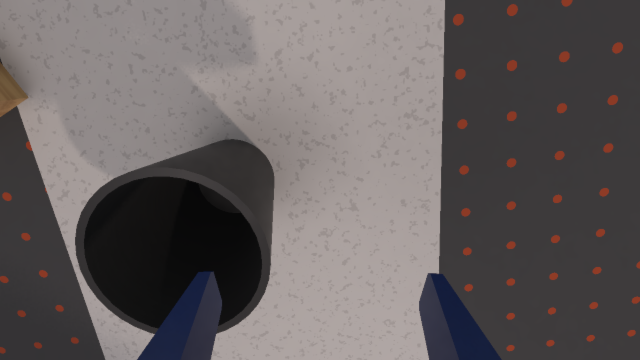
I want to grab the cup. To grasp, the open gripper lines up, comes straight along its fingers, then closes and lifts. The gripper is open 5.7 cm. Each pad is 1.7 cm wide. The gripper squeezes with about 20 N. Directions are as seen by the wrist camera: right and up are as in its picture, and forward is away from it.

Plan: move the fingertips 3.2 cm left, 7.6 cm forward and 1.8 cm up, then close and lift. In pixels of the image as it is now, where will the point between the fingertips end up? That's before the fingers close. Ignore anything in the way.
(254, 203)

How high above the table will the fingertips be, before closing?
7.2 cm

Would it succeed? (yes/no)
yes

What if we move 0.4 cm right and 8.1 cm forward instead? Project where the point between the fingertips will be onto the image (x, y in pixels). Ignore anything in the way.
(328, 239)

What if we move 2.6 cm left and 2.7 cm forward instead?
(246, 264)

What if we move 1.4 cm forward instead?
(320, 274)
